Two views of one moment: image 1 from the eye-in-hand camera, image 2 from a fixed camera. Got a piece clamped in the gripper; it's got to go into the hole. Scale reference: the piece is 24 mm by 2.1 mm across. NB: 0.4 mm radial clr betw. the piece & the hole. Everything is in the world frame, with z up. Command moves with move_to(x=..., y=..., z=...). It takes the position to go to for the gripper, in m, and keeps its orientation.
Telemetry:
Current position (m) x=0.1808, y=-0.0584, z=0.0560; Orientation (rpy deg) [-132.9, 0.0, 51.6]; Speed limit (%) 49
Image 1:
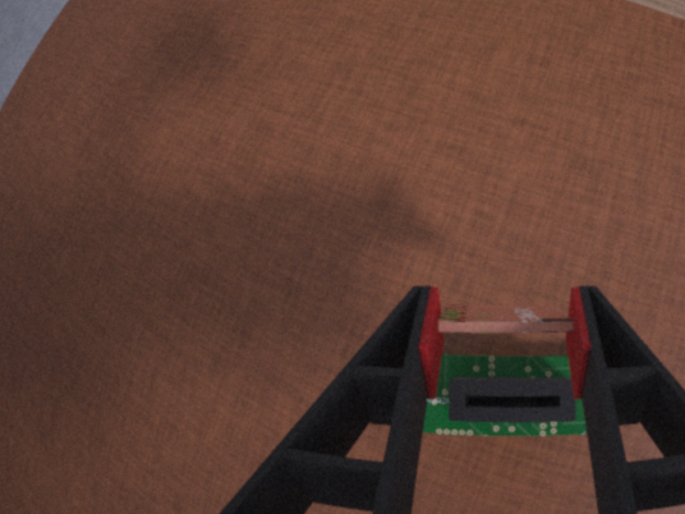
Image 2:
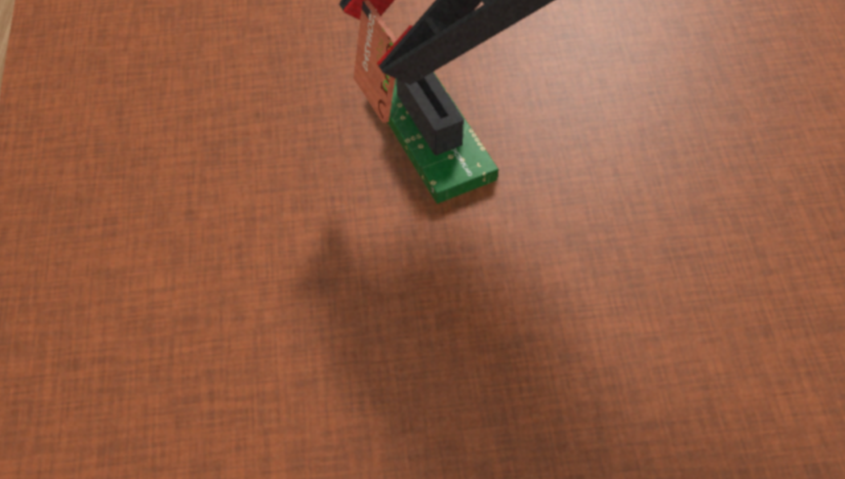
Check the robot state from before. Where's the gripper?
x=0.1808, y=-0.0584, z=0.0560

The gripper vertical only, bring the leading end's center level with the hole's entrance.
move_to(x=0.1808, y=-0.0584, z=0.0439)
